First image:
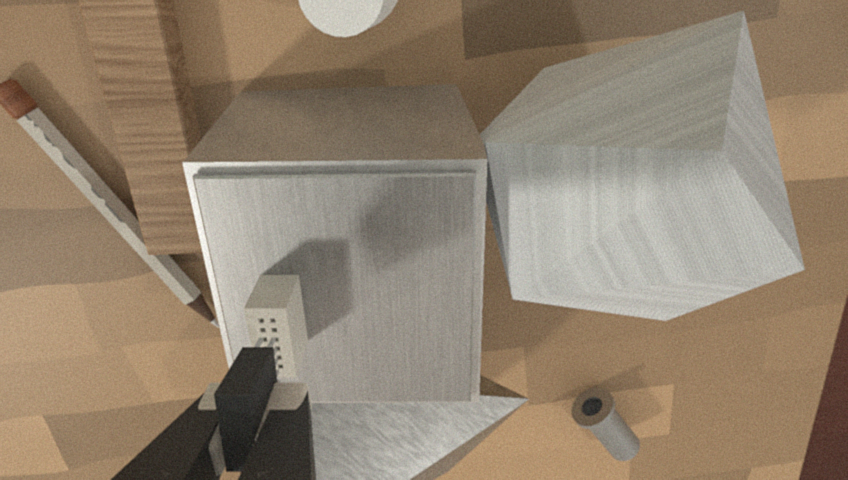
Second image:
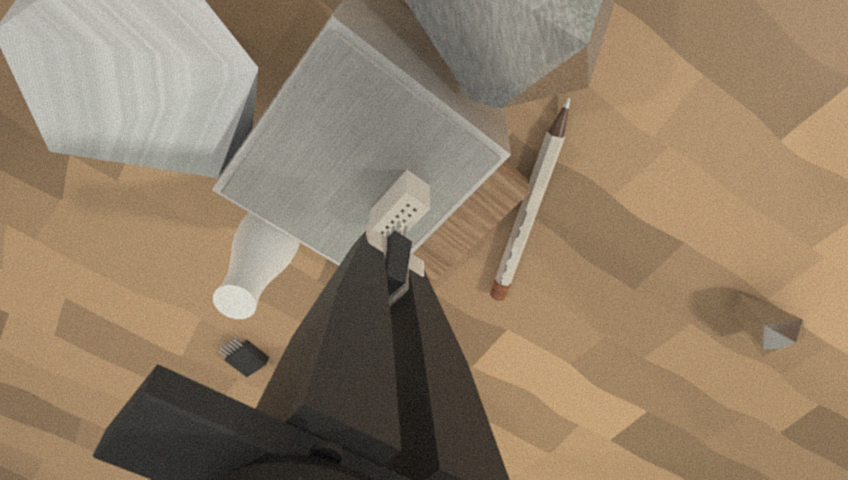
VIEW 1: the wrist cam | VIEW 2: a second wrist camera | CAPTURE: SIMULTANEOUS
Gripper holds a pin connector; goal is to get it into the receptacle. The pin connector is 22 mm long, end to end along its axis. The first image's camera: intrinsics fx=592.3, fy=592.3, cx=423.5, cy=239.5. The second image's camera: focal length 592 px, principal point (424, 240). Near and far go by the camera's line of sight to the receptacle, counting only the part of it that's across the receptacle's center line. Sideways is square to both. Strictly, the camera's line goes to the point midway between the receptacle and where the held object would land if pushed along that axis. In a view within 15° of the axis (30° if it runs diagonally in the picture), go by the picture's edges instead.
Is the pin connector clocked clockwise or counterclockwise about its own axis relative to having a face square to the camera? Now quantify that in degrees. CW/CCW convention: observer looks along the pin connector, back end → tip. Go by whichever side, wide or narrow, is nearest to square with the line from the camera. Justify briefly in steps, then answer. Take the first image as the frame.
Across its tip, its midline runs from (262, 365) to (278, 365)
Square to the camera, that would run from (263, 362) to (278, 369)
So it's rolled about 28° counterclockwise
So: Counterclockwise, 28°
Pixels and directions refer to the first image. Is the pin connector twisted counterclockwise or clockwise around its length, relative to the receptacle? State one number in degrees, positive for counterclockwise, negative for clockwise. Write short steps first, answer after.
Across its tip, its midline runs from (262, 365) to (278, 365)
Matched to the receptacle, that would run from (262, 365) to (278, 365)
So it's rolled about 0°
So: 0
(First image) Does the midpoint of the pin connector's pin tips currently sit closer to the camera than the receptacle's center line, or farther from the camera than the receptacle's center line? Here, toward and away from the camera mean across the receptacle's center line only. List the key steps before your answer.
The first image: tip at (270, 365), receptacle at (271, 344)
The second image: tip at (389, 236), receptacle at (398, 221)
Let g be the gap along the axis, d the offset away from the first image's camera, and s the offset to the right in the first image
s ≈ 1.6 mm
In the first image it looks 4.1 mm out along the axis: 0.66 g + 0.75 d - 0.01 s = 4.1
In the second image it looks 4.3 mm out along the axis: 0.56 g - 0.43 d - 0.7 s = 4.3
Solving: g = 8.3 mm, d = -1.8 mm
So: Closer
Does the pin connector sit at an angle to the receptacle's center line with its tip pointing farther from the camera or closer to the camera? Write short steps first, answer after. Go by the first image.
If it were straight, the pin connector would be seen about 43° from end-on
It's seen about 35° from end-on
Its back end leans 43 - 35 = 8° closer to the camera, so its tip points farther from the camera
So: Farther
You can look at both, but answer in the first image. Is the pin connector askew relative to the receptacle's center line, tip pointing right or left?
Right
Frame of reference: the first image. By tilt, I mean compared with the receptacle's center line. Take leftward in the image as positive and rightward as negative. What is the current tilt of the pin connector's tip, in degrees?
-3°
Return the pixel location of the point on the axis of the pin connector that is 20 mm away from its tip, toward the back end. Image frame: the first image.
(240, 426)
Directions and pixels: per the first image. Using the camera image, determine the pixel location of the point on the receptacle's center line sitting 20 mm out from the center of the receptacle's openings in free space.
(245, 410)
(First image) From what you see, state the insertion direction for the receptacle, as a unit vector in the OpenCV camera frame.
[0.02, -0.48, 0.88]
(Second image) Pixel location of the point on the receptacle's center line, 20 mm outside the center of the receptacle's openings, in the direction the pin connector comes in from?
(395, 262)
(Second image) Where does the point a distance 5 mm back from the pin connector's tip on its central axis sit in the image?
(386, 248)
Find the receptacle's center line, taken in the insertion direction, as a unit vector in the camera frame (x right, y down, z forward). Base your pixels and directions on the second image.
[0.00, -0.59, 0.81]
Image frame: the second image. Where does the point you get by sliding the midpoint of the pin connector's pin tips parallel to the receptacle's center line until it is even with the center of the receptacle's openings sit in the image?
(390, 220)
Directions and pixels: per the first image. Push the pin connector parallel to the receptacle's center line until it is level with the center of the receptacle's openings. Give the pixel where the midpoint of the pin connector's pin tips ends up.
(280, 340)
